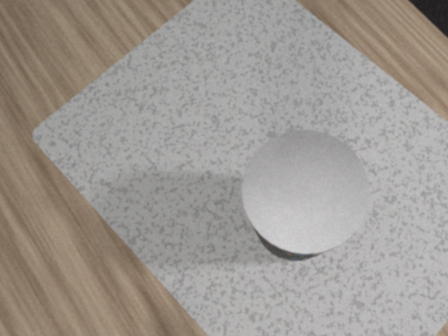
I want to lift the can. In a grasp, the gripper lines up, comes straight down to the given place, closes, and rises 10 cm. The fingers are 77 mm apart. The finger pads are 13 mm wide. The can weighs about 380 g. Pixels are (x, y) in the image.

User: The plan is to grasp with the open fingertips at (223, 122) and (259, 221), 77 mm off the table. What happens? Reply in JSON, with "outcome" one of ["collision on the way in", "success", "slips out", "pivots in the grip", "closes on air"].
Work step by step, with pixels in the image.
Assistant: Way in: a finger hits the can at (267, 211).
Answer: {"outcome": "collision on the way in"}
